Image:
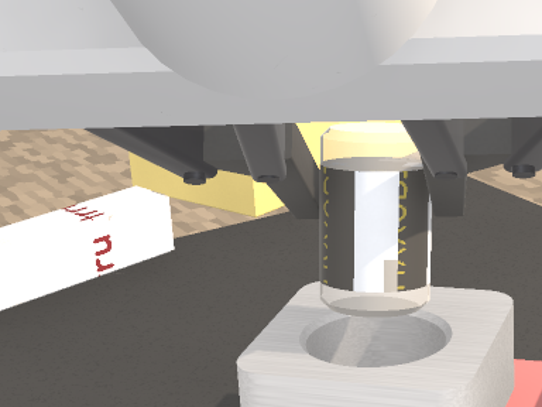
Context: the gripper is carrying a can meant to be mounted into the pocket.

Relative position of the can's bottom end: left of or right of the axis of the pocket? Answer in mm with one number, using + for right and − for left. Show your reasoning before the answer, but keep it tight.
Bottom at (374, 306), pocket at (375, 334)
Gap along the axis ≈ 6.6 mm
Pushed straight in, it lands at (375, 333)
Its miss has a component of 0.4 px right
Scale that way ≈ 4.37 px/mm
Offset = 0.4 / 4.37 = 0.1 mm
Final answer: +0.1
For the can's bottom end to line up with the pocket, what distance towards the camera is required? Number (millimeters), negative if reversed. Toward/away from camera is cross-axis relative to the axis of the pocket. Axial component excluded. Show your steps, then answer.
Bottom at (374, 306), pocket at (375, 334)
Gap along the axis ≈ 6.6 mm
Pushed straight in, it lands at (375, 333)
Its miss has a component of 1.8 px away from the camera
Scale that way ≈ 1.75 px/mm
Offset = 1.8 / 1.75 = 1.0 mm
Final answer: +1.0
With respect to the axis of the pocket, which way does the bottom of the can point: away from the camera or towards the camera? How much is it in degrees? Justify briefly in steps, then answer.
Bottom at (374, 306)
30 mm back along its center line: (376, 175)
If it were straight, that would be at (368, 180)
The difference has a component of 6.4 px away from the camera
At about 1.36 px/mm, that's 6.4 / 1.36 = 4.7 mm
Its upper end leans asin(4.7 / 30) = 9° that way, so its bottom points towards the camera
Final answer: 9° towards
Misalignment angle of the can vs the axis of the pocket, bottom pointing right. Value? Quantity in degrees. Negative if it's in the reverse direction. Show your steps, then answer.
Bottom at (374, 306)
30 mm back along its center line: (376, 175)
If it were straight, that would be at (368, 180)
The difference has a component of 8.4 px right
At about 4.52 px/mm, that's 8.4 / 4.52 = 1.9 mm
Its upper end leans asin(1.9 / 30) = 4° that way, so its bottom points left
Final answer: -4
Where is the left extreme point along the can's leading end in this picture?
(328, 305)
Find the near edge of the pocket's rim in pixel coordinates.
(376, 364)
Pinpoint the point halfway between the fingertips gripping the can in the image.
(379, 198)
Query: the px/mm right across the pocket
4.4
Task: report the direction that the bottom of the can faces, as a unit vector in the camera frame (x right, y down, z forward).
[-0.01, 0.98, 0.21]
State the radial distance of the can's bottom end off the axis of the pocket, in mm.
1.0
